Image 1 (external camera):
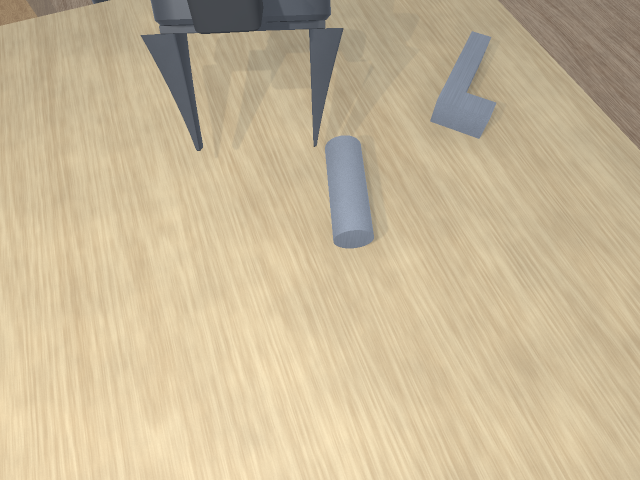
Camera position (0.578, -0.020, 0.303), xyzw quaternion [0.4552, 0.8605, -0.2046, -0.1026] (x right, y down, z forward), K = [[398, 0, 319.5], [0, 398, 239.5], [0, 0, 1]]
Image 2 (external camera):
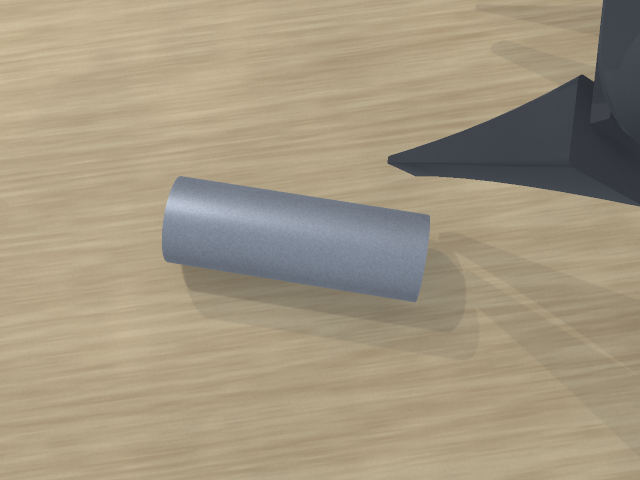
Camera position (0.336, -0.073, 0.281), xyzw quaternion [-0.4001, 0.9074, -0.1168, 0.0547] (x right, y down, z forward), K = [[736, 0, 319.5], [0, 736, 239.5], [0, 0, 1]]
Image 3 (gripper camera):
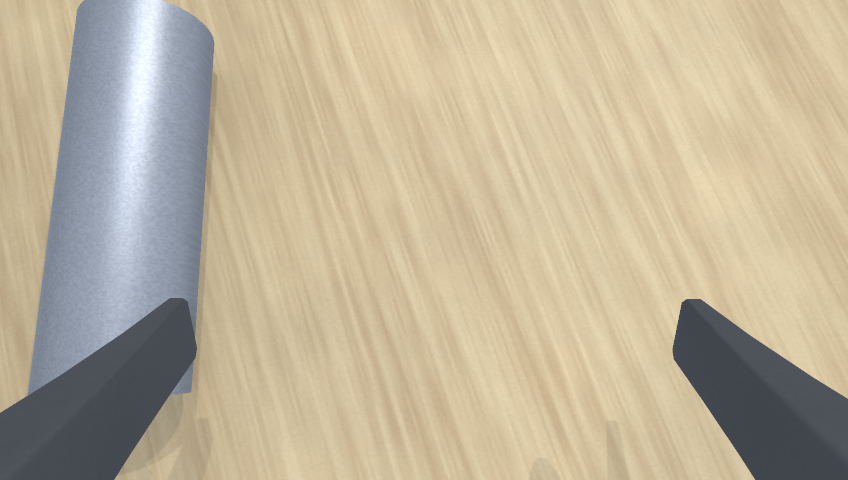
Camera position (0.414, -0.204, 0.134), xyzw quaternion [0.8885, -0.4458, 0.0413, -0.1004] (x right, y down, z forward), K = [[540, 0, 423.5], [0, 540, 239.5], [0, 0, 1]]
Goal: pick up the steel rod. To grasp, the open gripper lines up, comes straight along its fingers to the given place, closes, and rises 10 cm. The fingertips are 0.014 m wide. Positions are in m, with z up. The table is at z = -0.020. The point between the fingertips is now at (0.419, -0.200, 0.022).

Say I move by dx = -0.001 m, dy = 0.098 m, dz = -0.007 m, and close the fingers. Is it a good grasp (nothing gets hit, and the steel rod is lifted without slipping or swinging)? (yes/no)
no

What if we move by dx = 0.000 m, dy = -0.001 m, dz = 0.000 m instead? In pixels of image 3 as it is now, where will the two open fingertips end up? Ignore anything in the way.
(195, 327) and (680, 328)

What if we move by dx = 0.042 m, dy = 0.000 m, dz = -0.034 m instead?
(345, 211) and (702, 211)
